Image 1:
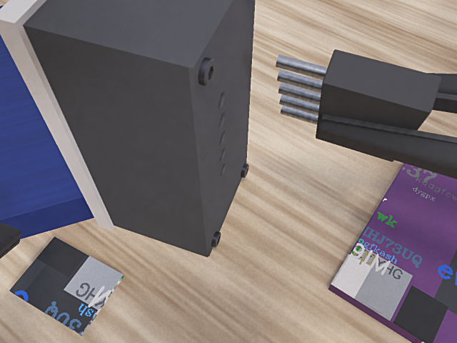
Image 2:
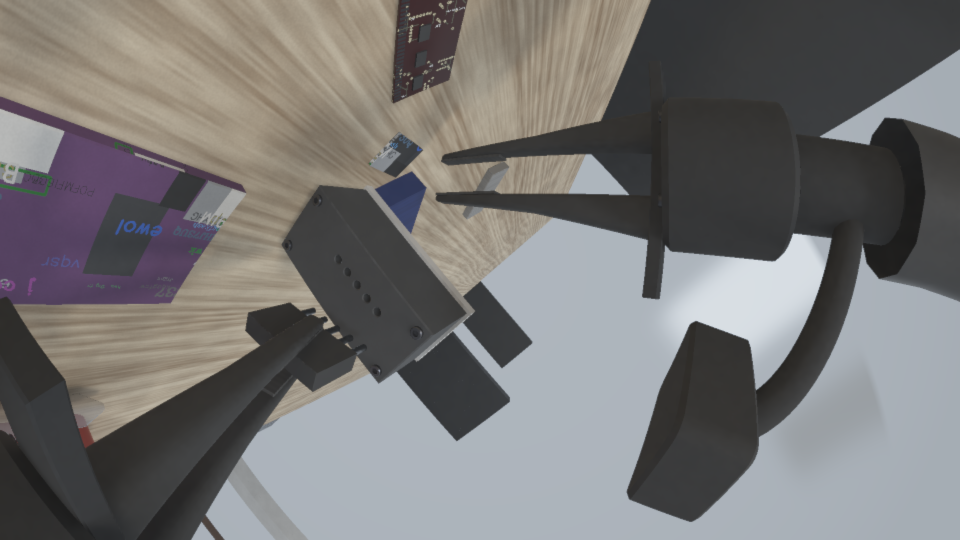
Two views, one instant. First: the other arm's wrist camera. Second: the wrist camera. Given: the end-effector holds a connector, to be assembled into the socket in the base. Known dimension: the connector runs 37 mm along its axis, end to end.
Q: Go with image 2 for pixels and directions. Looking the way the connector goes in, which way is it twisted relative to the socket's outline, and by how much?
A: Counterclockwise, 21.8°

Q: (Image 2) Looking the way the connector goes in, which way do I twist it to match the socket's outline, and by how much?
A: Clockwise, 21.8°

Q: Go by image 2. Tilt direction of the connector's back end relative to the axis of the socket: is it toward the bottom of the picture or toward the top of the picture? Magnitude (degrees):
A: 1.0° up

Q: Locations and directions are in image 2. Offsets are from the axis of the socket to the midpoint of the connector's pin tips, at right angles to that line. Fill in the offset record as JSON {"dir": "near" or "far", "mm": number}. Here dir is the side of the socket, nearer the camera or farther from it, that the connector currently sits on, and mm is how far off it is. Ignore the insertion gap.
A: {"dir": "far", "mm": 8.9}

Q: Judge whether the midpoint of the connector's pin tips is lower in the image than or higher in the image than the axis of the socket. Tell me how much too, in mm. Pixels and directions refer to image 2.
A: 16.0 mm lower

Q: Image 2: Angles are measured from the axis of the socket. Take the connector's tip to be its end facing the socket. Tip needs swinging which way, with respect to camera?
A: Toward the camera.

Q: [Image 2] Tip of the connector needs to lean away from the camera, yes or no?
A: No

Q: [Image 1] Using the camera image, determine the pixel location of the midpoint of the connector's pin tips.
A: (280, 87)

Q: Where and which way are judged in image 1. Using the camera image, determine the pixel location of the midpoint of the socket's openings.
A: (222, 138)

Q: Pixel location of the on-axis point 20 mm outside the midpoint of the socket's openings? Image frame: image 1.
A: (288, 157)

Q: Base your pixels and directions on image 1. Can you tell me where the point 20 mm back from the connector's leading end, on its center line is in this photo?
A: (349, 107)

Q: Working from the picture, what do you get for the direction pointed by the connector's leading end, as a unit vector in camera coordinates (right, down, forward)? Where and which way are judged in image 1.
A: [-0.92, -0.32, 0.22]

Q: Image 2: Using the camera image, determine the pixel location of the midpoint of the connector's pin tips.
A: (337, 328)

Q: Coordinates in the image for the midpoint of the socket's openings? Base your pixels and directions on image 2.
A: (356, 285)

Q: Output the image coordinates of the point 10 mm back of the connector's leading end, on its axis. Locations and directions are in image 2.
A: (323, 333)

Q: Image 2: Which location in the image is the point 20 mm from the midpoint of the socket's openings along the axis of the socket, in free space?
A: (327, 292)

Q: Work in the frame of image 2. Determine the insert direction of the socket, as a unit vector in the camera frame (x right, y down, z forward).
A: [0.33, -0.13, 0.94]

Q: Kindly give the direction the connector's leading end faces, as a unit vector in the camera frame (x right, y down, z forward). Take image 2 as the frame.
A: [0.29, -0.10, 0.95]

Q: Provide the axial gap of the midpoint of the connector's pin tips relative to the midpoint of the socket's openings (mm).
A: 12.2

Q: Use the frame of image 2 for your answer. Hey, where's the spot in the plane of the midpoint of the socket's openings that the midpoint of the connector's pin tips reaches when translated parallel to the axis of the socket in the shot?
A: (354, 321)

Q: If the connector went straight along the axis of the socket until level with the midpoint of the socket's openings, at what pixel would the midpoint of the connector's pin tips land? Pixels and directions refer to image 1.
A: (239, 77)
